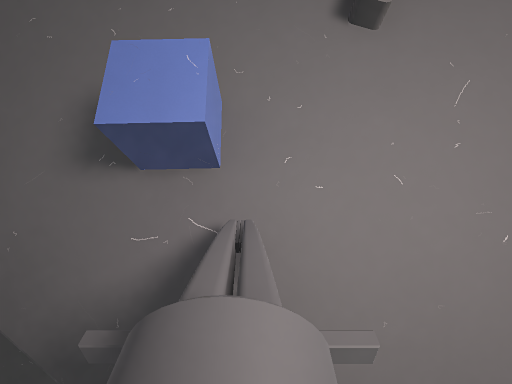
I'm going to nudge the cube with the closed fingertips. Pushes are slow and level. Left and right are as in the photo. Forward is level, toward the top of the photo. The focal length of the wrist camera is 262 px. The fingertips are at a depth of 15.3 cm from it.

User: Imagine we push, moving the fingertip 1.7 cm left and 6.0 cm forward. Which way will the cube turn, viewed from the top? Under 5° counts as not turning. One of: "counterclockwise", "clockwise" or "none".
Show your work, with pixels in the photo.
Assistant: The push goes from (241, 224) to (216, 135).
In the photo, it goes mostly up.
The center of mass is at (171, 110). Projected to the push's height, it's at (178, 125).
The push's line passes right of the center of mass.
Pushing up, right of the center of mass, turns it counterclockwise.
Answer: counterclockwise
